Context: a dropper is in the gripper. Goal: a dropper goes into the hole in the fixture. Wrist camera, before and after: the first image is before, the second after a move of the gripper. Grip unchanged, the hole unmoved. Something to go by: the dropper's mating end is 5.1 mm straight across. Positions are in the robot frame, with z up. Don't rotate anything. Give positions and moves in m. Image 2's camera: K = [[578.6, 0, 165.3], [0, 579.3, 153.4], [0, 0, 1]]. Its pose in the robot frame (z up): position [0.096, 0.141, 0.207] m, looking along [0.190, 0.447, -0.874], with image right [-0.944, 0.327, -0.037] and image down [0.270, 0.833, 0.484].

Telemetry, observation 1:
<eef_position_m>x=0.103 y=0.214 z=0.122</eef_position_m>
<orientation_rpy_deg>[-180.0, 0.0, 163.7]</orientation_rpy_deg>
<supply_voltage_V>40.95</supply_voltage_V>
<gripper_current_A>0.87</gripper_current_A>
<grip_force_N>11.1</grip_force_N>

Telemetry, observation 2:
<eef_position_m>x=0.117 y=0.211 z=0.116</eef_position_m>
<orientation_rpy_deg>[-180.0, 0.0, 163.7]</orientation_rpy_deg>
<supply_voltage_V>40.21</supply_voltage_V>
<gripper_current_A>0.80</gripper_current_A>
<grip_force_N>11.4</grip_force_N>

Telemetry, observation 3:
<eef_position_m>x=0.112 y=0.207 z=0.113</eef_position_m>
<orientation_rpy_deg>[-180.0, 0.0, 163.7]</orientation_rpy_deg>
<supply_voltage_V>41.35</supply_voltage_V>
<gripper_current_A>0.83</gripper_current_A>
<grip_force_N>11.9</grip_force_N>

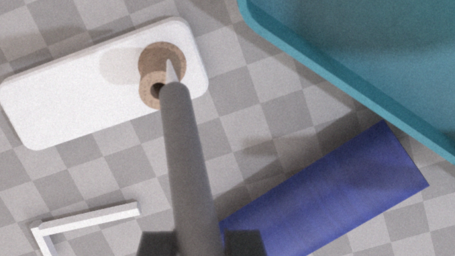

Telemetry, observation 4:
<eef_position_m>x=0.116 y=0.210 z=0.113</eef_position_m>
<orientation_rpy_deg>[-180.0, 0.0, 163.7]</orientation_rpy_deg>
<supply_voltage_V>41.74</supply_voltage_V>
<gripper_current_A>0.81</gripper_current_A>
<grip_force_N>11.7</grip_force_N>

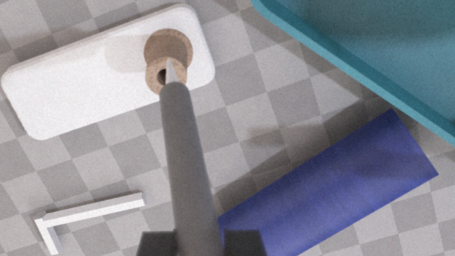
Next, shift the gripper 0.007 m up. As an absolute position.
x=0.116 y=0.210 z=0.120
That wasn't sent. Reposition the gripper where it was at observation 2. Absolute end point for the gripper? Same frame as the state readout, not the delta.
x=0.117 y=0.211 z=0.116
